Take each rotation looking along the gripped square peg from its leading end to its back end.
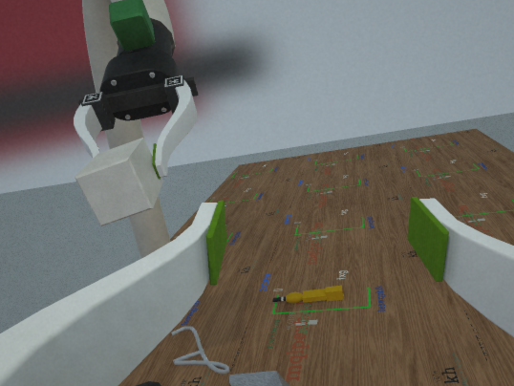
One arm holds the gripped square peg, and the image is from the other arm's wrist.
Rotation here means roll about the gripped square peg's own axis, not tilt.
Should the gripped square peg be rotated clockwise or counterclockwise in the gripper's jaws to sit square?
Clockwise
